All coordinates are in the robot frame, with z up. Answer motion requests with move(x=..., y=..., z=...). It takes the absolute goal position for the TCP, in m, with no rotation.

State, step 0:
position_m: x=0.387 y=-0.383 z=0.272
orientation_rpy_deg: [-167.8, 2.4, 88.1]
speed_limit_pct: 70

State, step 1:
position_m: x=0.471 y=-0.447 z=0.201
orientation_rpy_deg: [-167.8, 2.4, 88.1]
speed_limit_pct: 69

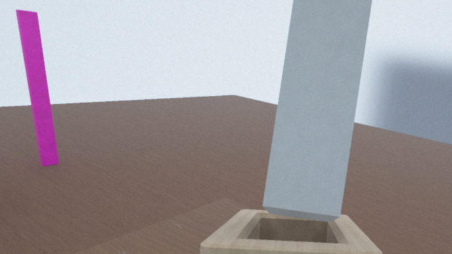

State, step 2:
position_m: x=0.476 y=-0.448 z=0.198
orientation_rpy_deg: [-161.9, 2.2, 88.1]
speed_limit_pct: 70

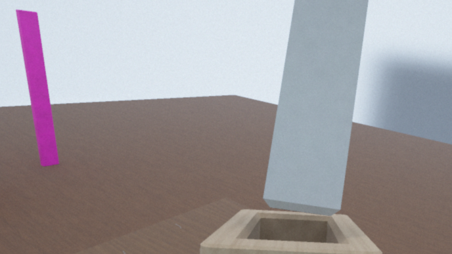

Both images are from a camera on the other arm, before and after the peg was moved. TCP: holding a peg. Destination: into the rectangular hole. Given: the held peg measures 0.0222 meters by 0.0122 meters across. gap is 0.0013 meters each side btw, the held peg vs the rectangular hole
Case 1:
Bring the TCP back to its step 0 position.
move(x=0.387, y=-0.383, z=0.272)
